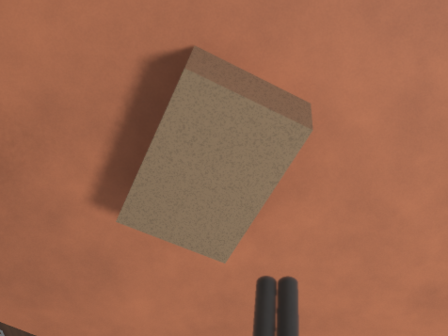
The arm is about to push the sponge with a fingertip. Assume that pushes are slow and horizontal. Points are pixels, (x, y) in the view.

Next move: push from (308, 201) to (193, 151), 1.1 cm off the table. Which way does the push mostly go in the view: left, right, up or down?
left

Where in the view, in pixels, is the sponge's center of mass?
(211, 163)

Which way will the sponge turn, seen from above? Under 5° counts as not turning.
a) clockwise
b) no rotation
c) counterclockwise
b
